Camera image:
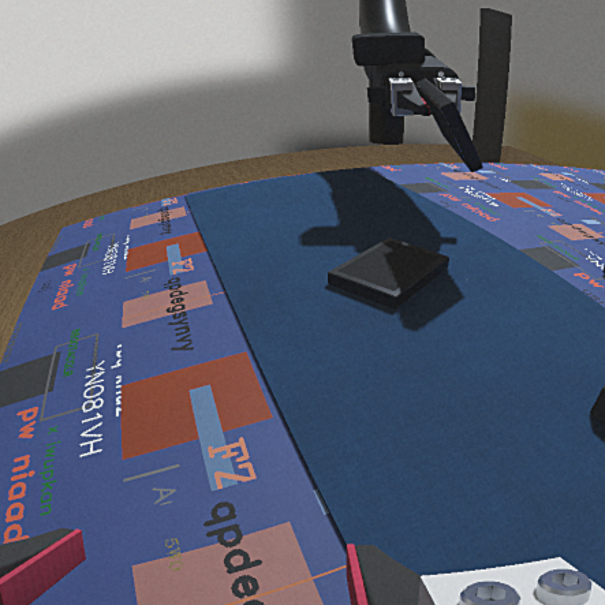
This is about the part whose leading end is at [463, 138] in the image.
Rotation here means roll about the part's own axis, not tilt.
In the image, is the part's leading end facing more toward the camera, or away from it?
toward
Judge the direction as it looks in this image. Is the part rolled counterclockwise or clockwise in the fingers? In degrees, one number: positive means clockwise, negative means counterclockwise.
-26
